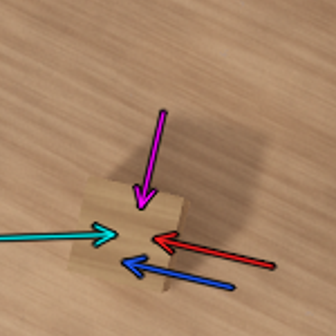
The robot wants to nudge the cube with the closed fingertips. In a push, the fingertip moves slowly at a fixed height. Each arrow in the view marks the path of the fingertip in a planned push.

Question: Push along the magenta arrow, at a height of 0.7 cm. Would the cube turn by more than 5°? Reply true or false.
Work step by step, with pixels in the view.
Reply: The push goes from (163, 112) to (141, 206).
In the view, it goes mostly down.
The center of mass is at (130, 234).
The push's line passes through the center of mass.
Pushing down, through the center of mass, slides it with almost no turn.
Answer: false
